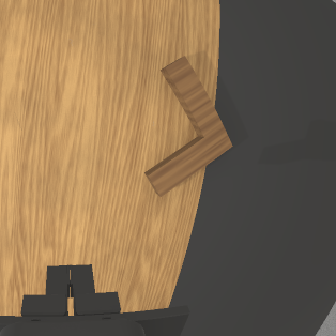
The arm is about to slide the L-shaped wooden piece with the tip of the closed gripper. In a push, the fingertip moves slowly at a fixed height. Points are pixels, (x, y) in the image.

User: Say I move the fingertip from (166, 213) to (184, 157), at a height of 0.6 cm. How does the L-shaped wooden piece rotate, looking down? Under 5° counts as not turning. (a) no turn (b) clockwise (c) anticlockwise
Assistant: b
